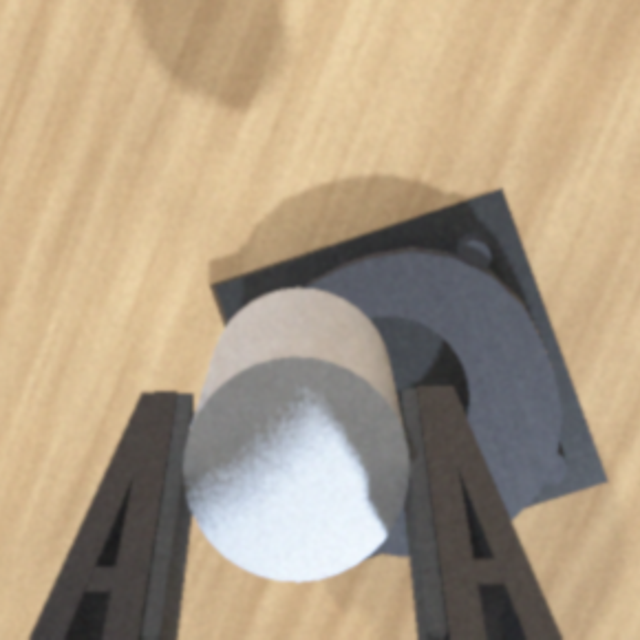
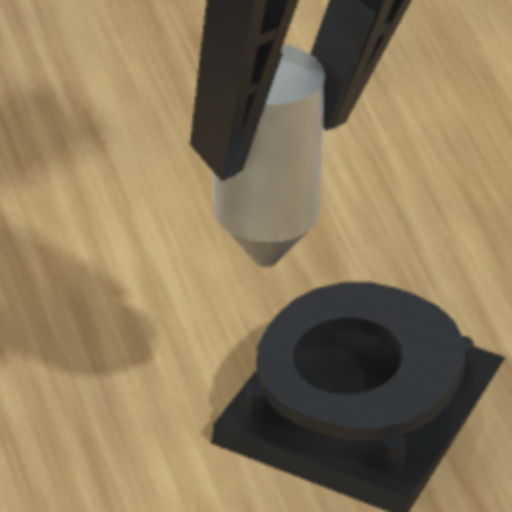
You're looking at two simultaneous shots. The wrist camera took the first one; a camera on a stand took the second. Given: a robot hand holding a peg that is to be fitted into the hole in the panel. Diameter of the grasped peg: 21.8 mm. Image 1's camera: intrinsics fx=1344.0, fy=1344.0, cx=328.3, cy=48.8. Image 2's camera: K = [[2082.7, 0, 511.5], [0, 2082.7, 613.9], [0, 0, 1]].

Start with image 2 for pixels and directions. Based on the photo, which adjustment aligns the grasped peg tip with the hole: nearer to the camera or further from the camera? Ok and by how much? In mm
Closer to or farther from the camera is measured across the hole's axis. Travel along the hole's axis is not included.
4.0 mm nearer
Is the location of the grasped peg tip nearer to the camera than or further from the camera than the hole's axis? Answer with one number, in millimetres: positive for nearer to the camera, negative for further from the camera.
-4.0
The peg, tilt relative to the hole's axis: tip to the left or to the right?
Left
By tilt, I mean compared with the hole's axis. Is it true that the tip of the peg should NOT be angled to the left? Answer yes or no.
yes
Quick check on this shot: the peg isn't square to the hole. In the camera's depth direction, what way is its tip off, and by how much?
Toward the camera, 4°
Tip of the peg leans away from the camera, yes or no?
No
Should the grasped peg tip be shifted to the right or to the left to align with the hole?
Right
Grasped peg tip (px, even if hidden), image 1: [301, 351]
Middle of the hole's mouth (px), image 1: [388, 396]
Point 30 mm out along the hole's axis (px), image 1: [376, 466]
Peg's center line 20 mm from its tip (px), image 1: [299, 394]
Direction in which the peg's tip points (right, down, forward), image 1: [-0.01, -0.02, 1.00]
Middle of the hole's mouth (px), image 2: [347, 355]
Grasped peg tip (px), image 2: [266, 260]
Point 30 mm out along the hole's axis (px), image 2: [342, 252]
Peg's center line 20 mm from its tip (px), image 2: [267, 182]
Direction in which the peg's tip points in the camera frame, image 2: [-0.09, 0.68, 0.73]
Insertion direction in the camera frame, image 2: [-0.03, 0.62, 0.78]
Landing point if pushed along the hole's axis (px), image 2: [273, 346]
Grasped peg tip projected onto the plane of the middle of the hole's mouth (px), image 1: [320, 307]
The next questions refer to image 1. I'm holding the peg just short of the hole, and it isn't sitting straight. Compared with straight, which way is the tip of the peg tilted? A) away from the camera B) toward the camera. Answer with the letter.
A
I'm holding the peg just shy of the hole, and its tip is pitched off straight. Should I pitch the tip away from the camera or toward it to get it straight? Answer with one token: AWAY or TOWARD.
TOWARD
